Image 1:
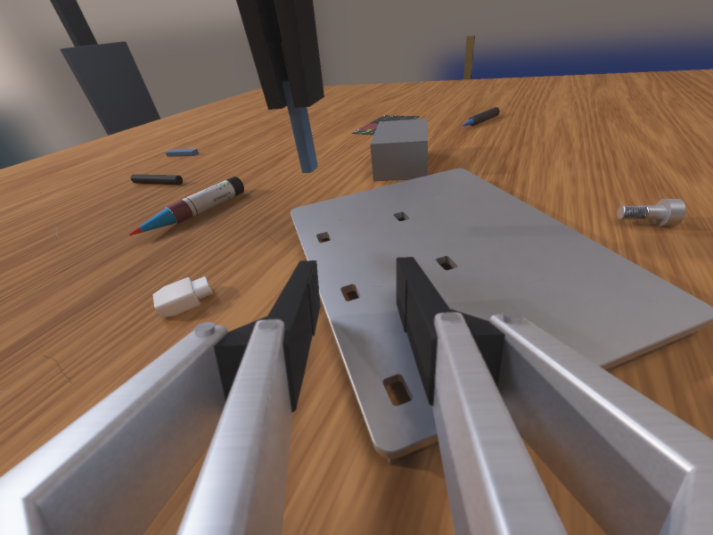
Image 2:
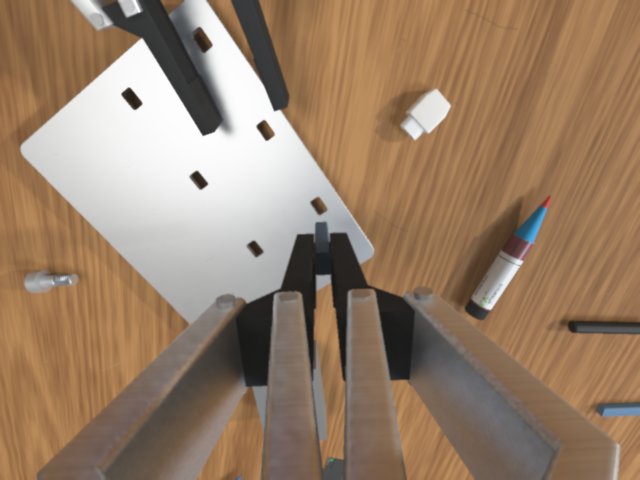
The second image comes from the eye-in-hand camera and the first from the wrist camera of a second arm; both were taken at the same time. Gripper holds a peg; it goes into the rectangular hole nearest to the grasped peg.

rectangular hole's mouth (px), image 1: x=323, y=237
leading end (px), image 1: x=310, y=169
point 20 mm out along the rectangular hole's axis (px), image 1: x=317, y=206
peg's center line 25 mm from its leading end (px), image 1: x=299, y=118
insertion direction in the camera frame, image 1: [0.11, 0.79, 0.61]
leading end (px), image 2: x=321, y=230
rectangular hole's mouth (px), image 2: x=318, y=206
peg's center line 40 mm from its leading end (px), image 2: x=323, y=262
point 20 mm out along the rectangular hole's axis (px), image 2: x=319, y=214
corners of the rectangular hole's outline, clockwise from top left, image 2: x=309, y=202, x=318, y=195, x=328, y=209, x=318, y=216
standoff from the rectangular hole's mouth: 40.3 mm
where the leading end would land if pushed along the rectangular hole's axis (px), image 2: x=320, y=210
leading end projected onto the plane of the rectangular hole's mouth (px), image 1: x=323, y=234
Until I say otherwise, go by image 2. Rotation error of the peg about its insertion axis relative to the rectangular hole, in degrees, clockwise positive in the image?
+32
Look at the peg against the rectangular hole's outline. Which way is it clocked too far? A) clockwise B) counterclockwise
A
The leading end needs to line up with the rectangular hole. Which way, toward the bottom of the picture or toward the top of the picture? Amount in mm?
up, 2.9 mm
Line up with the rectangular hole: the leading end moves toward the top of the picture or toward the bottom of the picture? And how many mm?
up, 2.9 mm
